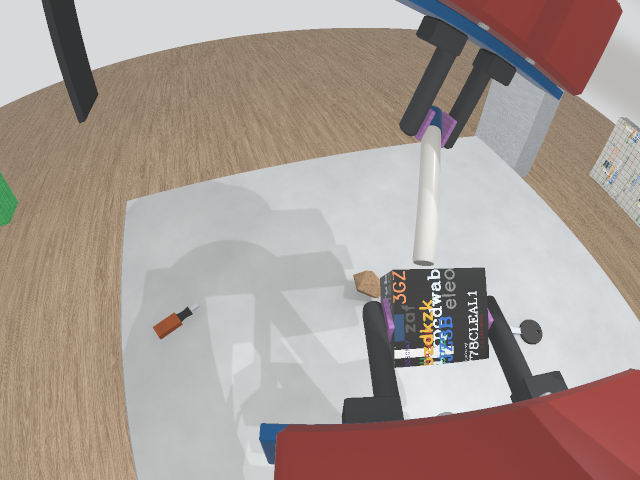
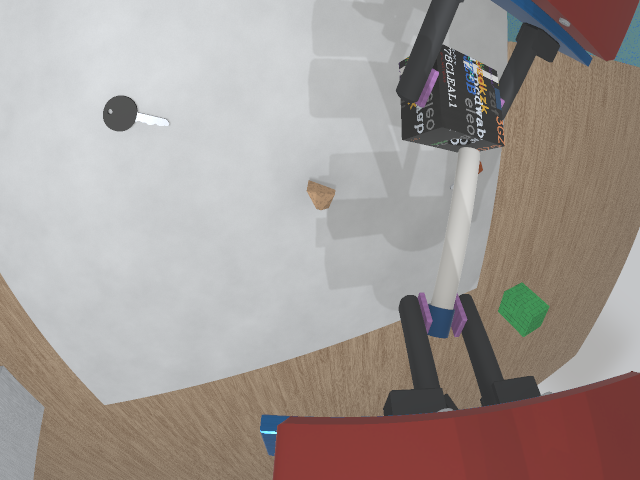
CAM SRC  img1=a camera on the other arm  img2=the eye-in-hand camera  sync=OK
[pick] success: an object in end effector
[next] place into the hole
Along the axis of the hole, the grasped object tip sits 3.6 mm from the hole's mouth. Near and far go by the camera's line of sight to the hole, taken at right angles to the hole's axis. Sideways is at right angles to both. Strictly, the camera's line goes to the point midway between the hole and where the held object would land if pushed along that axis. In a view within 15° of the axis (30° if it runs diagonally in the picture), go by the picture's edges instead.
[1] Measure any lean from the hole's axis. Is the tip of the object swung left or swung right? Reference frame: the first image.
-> It's swung left.
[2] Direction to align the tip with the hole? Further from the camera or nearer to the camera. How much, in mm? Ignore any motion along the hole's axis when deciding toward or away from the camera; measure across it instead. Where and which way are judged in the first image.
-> Further, 3.4 mm
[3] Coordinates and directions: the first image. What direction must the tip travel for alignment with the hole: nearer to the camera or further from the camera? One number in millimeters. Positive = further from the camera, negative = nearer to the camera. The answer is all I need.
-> 3.4
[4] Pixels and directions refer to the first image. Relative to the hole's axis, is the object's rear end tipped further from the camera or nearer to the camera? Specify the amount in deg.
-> Further, 6 deg
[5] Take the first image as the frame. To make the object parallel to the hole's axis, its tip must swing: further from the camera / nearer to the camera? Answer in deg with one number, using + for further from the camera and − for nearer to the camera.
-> 6
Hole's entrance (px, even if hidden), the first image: (431, 272)
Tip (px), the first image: (423, 263)
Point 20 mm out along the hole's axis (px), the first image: (427, 227)
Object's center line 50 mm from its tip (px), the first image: (430, 161)
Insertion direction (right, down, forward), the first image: [0.00, 0.97, -0.23]
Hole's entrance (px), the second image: (459, 142)
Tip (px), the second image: (469, 150)
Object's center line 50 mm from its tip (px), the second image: (451, 264)
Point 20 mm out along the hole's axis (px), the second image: (460, 187)
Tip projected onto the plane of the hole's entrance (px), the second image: (469, 142)
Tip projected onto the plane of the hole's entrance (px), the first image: (424, 271)
